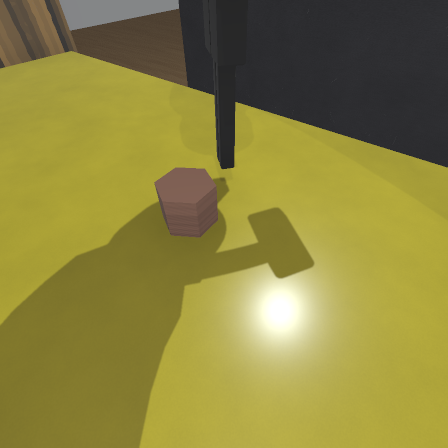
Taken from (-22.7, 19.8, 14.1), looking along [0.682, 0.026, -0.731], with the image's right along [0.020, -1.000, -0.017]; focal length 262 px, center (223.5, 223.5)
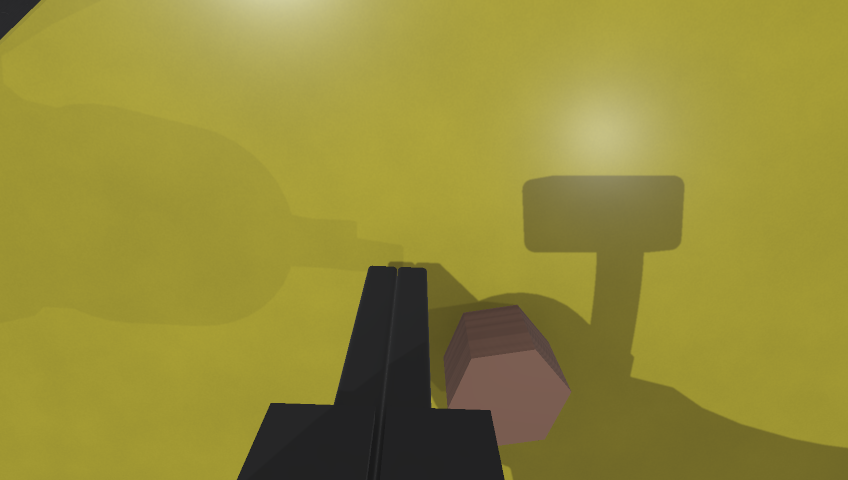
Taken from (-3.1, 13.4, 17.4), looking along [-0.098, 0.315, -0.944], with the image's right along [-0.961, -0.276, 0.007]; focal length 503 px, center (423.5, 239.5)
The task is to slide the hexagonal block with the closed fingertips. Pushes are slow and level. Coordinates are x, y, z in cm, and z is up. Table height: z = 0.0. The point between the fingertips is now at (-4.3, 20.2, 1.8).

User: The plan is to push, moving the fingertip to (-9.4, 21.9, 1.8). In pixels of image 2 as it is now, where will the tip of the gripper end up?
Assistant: (523, 357)

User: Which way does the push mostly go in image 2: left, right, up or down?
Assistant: right

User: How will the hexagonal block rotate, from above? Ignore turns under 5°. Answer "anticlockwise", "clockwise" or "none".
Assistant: clockwise
